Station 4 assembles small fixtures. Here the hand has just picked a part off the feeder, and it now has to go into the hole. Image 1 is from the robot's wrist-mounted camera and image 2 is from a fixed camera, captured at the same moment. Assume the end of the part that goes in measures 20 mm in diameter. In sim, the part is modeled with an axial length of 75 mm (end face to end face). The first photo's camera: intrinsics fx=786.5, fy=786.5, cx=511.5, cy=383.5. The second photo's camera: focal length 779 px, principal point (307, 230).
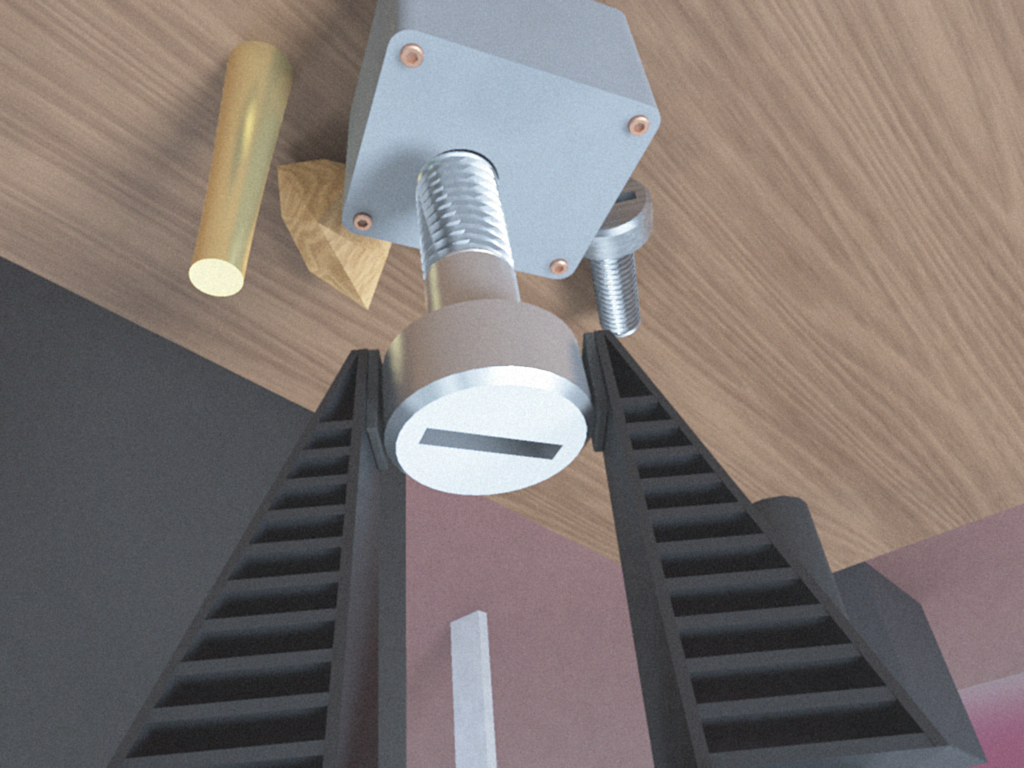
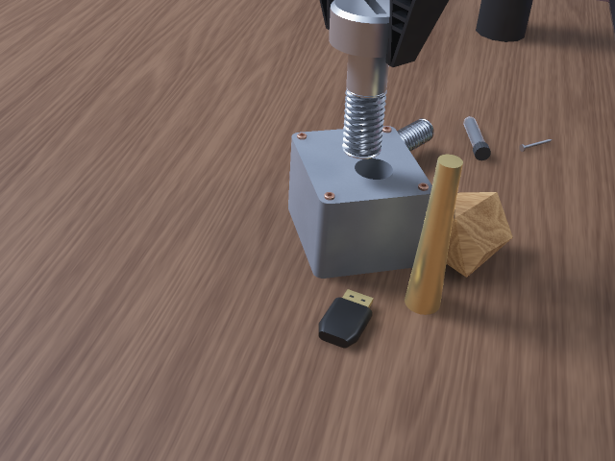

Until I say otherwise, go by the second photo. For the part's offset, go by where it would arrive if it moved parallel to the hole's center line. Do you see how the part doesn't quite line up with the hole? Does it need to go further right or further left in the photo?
It needs to go further right.
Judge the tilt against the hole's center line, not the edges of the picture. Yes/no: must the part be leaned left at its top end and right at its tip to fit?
no
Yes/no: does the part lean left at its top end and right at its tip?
yes
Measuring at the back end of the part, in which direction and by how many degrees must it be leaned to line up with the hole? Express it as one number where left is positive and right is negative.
-2°
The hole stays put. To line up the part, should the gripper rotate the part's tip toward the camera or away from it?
Rotate the tip 2° away from the camera.
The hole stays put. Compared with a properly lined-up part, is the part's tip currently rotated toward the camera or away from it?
The tip is rotated 2° toward the camera.
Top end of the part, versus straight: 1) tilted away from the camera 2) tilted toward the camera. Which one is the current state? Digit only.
1
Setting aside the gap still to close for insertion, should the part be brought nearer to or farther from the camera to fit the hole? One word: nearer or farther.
farther
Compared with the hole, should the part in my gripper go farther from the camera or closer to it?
It should go farther from the camera.
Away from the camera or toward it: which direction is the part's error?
Toward the camera.
